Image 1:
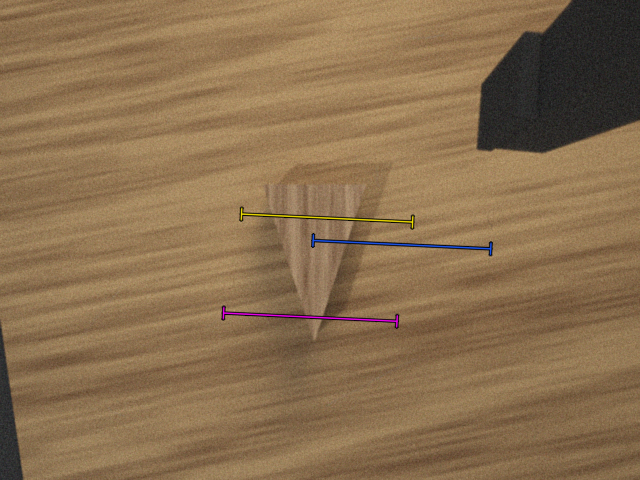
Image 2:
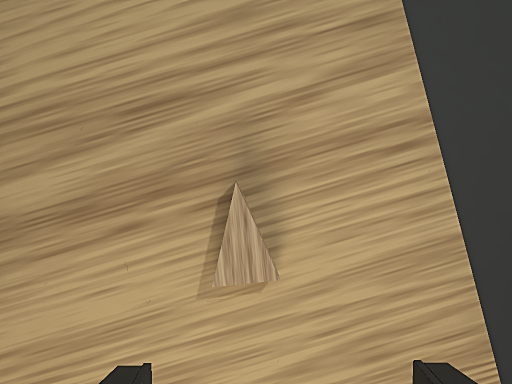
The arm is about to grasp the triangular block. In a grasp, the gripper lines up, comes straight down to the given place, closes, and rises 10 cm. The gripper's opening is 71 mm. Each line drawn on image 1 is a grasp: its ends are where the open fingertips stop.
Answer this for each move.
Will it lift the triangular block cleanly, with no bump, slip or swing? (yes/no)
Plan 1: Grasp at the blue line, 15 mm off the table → no
